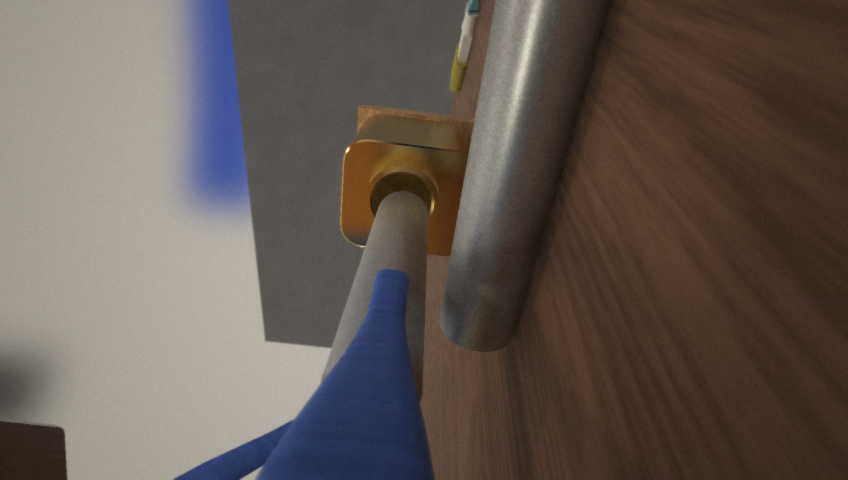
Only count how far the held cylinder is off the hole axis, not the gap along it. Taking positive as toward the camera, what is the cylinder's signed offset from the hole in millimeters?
-4 mm

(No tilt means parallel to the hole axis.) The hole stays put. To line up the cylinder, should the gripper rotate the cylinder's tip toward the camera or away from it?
Rotate the tip 2.3° toward the camera.

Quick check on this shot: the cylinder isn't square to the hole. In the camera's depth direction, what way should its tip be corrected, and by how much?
Toward the camera, 2.3°

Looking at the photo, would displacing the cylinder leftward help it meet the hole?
Yes
